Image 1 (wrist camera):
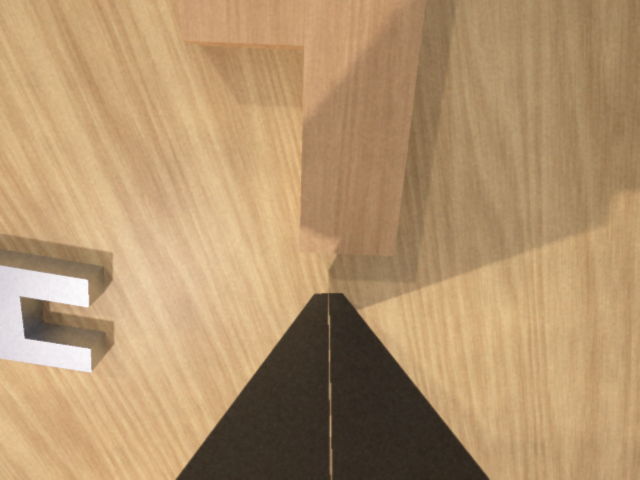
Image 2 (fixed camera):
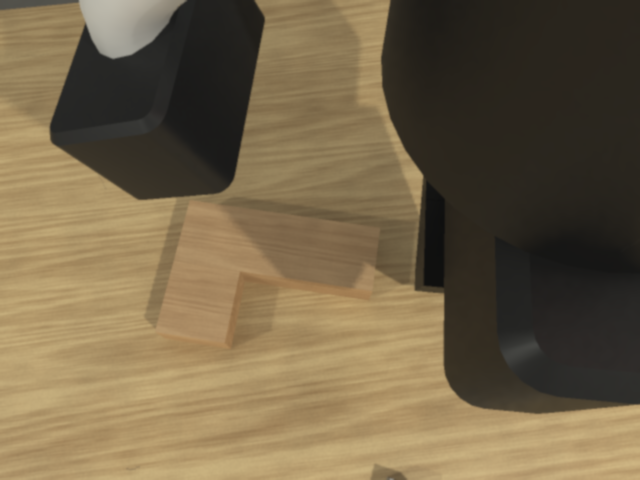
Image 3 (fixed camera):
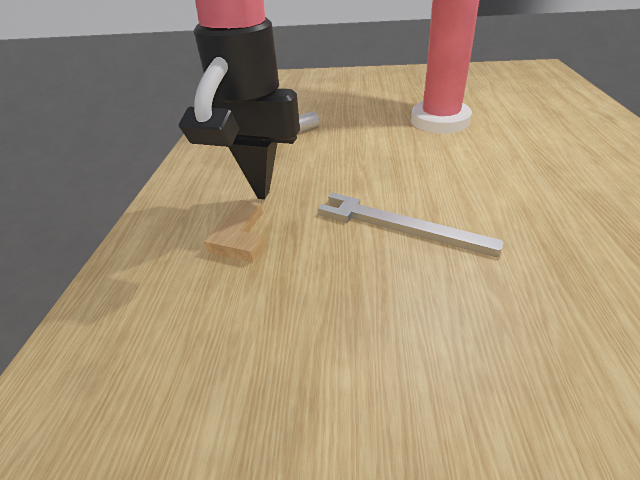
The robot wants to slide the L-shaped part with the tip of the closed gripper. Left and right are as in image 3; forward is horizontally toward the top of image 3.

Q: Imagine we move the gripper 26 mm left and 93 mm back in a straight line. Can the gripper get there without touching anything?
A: No.
